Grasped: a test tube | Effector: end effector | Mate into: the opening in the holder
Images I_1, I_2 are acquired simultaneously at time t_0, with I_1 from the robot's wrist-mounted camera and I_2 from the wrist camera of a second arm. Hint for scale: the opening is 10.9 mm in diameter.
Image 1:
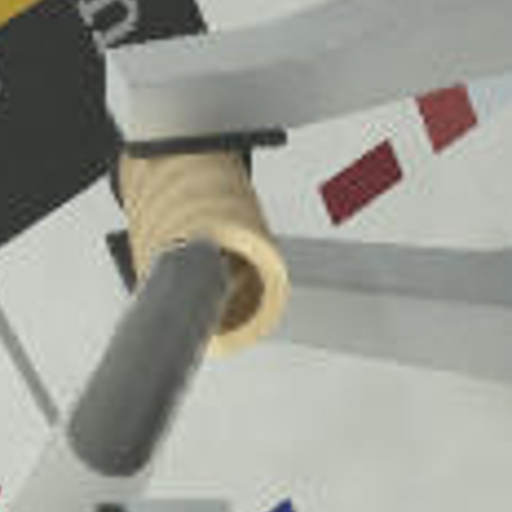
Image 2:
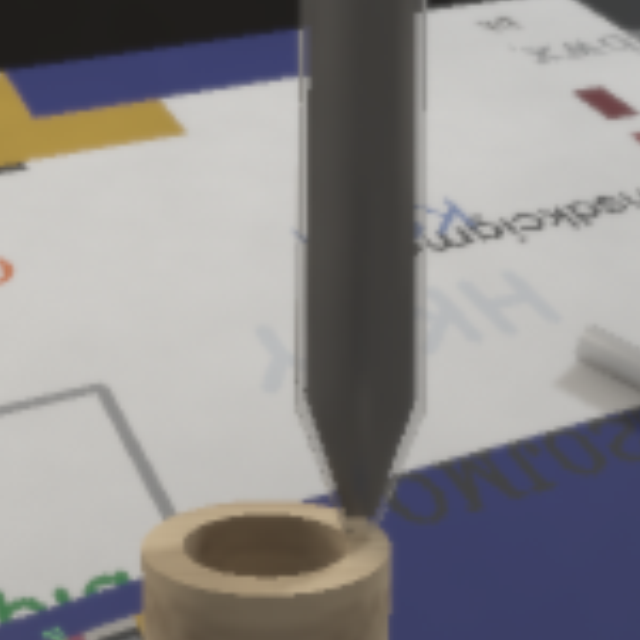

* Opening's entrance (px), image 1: [214, 291]
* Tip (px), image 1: [207, 244]
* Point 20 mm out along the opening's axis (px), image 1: [244, 394]
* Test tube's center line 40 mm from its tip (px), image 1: [103, 450]
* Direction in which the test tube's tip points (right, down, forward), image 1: [0.33, -0.28, 0.90]
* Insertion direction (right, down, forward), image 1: [-0.02, -0.31, 0.95]
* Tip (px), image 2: [359, 530]
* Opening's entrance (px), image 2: [265, 543]
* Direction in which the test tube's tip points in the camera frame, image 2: [-0.02, 0.98, -0.19]
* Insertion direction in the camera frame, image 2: [0.00, 0.99, 0.16]
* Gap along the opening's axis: 1 mm
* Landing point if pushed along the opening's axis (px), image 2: [359, 538]
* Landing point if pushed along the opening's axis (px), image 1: [207, 241]
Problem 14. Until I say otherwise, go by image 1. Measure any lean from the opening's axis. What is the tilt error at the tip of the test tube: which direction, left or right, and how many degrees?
Right, 19°
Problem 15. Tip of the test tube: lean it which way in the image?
Left
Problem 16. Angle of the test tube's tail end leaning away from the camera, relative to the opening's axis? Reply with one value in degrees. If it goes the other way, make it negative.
-7
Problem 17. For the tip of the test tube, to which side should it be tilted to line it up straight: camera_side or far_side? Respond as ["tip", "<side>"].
["tip", "camera_side"]
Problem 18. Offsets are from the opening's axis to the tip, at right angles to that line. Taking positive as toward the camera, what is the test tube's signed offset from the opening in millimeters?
+6 mm
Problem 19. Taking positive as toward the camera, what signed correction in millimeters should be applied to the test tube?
-6 mm
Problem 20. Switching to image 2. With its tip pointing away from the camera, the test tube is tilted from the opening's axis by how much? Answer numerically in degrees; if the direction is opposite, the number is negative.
-20
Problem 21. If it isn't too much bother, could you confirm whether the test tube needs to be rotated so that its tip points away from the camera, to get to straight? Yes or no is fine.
Yes
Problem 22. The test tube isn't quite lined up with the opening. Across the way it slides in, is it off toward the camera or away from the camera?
away
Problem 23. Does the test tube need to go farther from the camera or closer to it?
Closer to the camera, by 1 mm.
